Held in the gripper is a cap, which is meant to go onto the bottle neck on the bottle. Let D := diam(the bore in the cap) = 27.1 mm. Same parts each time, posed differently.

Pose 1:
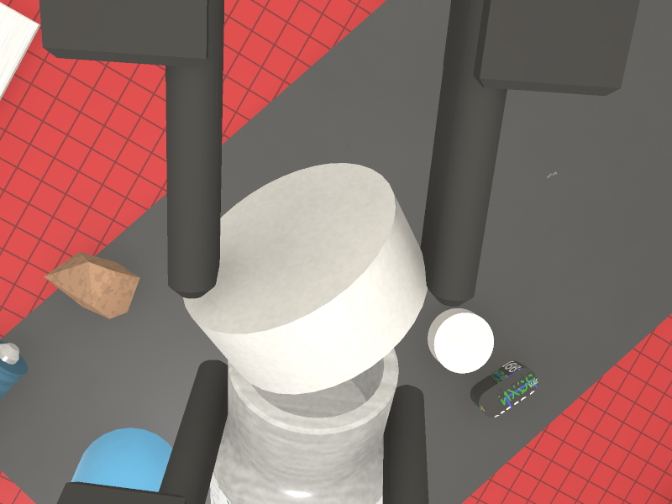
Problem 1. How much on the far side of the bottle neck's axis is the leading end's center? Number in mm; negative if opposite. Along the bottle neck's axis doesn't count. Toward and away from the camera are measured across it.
-2.6
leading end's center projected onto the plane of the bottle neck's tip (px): (316, 371)
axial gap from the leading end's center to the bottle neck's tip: 15.1 mm

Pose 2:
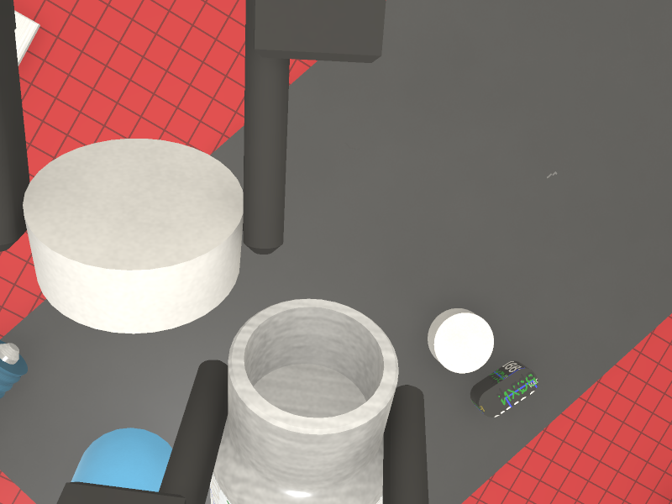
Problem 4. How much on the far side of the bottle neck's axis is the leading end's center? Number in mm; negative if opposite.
12.2
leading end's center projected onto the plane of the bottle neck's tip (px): (147, 303)
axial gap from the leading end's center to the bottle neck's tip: 9.4 mm

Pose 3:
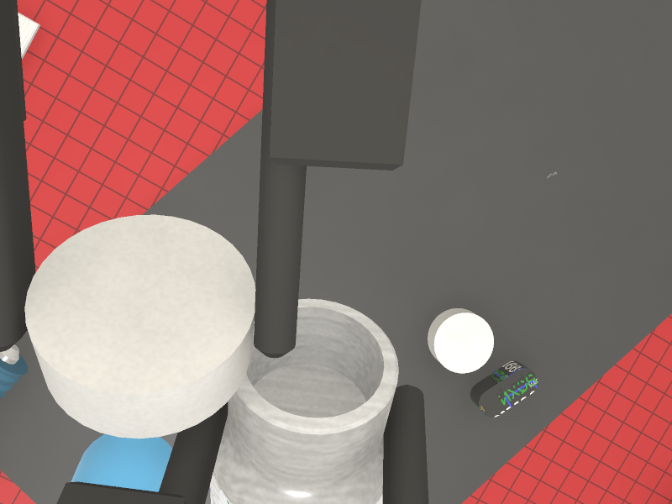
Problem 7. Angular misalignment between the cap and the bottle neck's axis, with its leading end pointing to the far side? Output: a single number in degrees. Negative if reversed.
7
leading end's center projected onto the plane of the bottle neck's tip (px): (151, 356)
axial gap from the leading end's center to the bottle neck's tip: 2.6 mm

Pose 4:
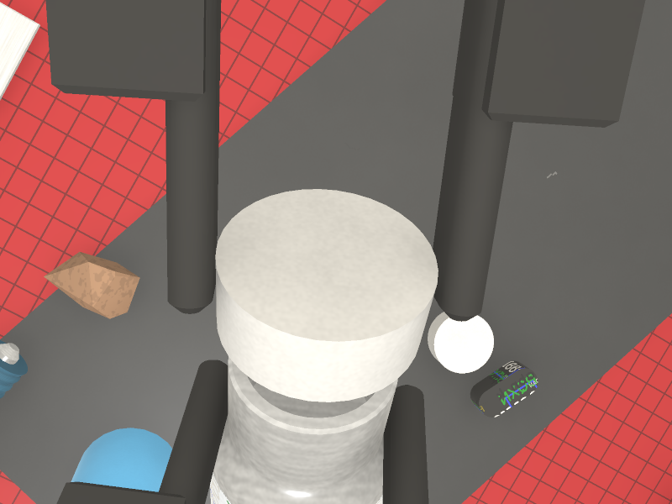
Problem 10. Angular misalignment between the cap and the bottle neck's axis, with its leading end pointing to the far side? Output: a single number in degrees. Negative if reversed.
0
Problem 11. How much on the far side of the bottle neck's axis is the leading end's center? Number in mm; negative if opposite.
0.0
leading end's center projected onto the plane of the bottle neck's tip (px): (314, 358)
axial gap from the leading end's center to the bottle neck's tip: 9.1 mm

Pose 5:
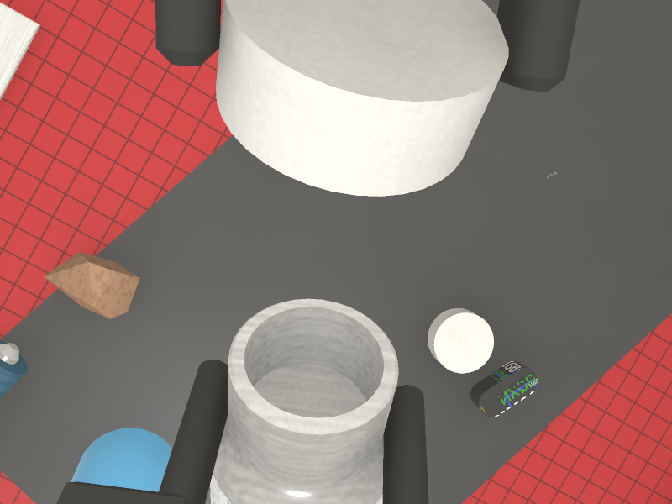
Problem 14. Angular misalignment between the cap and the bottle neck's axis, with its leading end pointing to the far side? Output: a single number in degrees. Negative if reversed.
7
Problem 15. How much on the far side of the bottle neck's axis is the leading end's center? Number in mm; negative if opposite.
2.9
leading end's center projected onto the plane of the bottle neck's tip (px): (314, 343)
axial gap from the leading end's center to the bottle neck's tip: 42.2 mm

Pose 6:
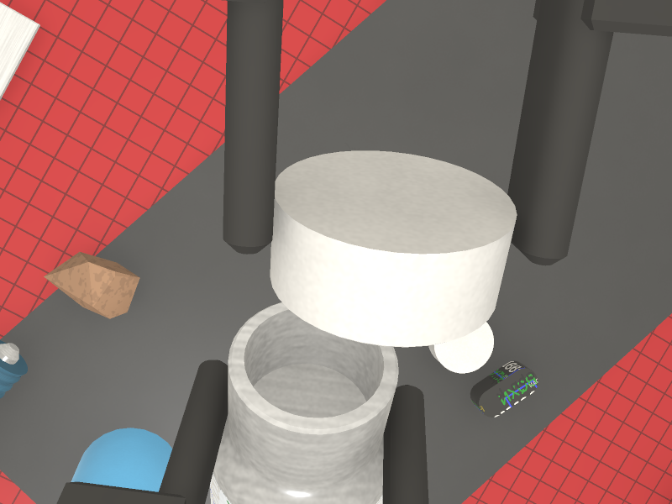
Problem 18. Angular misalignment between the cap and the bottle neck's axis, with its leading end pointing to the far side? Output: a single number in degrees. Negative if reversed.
-12
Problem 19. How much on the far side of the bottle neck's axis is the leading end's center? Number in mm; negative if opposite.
-1.8
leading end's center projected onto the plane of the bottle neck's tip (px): (362, 376)
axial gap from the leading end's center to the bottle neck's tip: 20.6 mm

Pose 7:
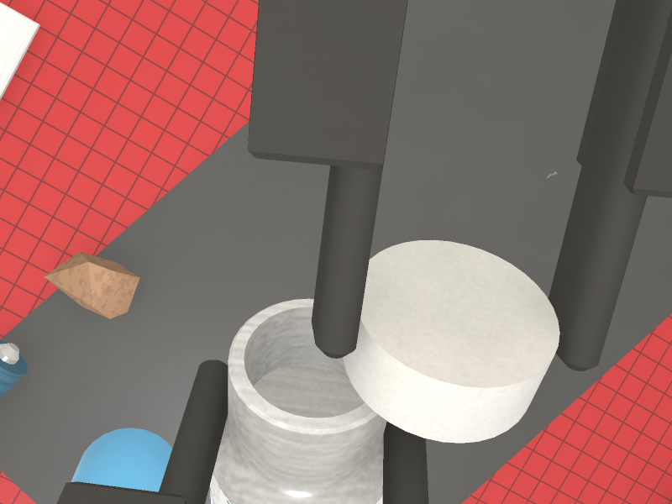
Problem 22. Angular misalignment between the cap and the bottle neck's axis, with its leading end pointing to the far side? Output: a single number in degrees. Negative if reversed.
-2
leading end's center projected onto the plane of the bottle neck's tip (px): (435, 367)
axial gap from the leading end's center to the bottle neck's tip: 1.4 mm

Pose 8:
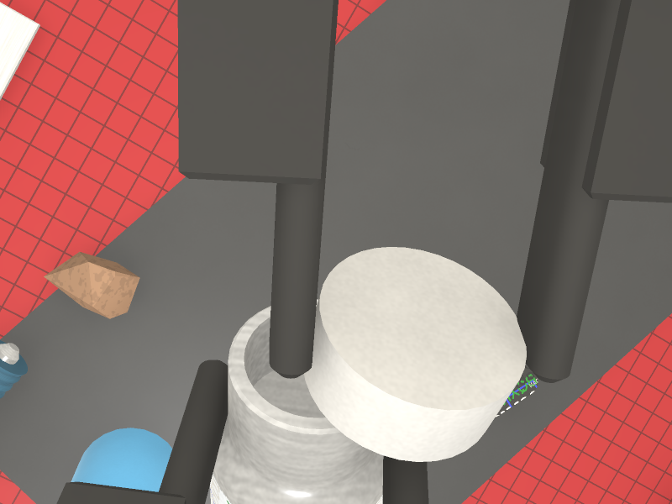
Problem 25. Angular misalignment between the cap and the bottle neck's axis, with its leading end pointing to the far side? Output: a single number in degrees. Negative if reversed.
-2
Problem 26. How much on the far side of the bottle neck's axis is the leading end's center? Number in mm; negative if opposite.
-1.1
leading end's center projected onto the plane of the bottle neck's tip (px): (397, 381)
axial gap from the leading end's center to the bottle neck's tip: 1.9 mm
